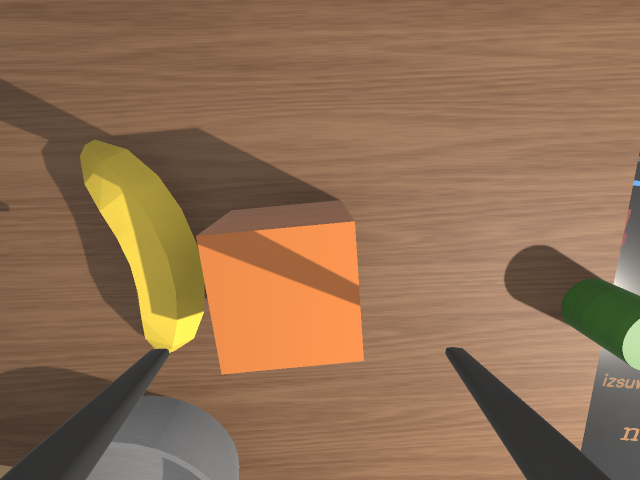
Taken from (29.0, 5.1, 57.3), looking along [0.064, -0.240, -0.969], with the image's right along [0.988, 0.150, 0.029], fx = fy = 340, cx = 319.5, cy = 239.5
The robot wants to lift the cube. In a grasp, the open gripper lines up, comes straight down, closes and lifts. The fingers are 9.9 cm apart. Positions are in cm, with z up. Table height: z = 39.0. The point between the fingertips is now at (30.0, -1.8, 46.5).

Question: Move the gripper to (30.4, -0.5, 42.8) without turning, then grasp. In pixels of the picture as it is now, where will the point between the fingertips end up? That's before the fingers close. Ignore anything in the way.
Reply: (322, 282)

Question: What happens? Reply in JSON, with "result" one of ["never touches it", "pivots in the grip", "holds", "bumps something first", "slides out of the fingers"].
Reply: {"result": "holds"}

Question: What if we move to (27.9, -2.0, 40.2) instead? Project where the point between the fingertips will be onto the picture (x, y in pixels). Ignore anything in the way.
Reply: (271, 284)

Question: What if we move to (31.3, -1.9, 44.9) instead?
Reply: (340, 337)
